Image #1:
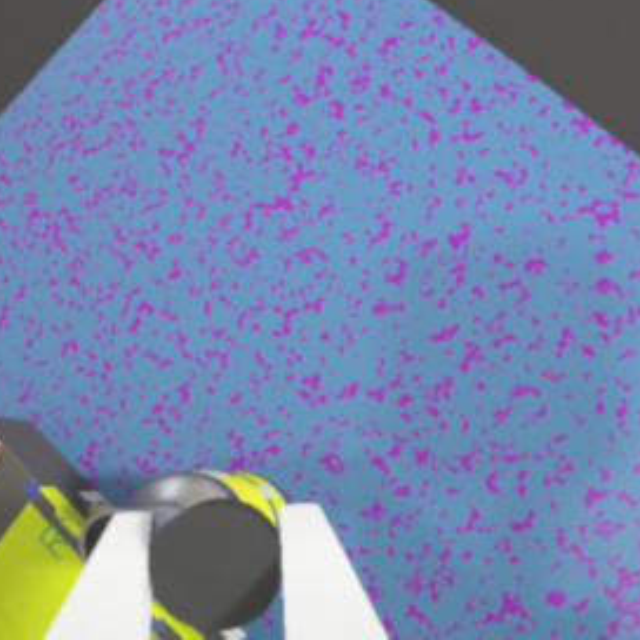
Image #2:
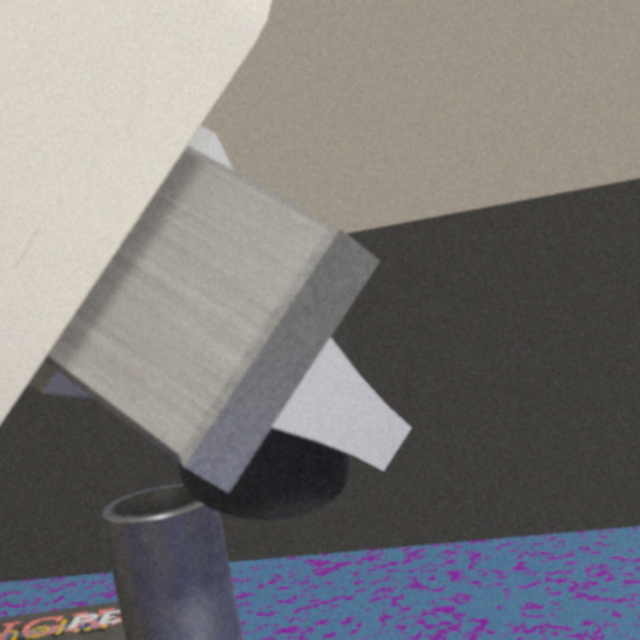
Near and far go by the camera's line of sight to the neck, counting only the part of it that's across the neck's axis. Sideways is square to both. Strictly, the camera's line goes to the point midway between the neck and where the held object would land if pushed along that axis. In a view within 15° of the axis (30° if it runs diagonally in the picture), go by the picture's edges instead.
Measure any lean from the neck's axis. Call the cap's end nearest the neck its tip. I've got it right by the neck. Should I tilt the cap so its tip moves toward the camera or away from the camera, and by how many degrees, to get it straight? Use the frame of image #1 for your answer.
Tip toward the camera, 21°
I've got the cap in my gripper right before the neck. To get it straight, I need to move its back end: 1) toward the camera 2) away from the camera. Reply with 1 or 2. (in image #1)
2
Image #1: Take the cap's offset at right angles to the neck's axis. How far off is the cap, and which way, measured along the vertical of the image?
4 mm toward the bottom
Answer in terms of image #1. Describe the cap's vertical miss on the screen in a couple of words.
Too far down
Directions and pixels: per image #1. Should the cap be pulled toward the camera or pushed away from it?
pushed
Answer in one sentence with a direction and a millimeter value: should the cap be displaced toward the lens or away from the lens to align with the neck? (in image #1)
It should be displaced 24 mm away from the lens.
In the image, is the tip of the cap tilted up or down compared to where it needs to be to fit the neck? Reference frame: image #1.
up
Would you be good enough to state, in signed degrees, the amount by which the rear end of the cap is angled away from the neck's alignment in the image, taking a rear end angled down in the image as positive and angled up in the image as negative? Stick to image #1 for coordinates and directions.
+6°
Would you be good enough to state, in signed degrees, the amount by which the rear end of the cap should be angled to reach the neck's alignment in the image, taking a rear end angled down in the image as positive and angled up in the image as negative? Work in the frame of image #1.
-6°
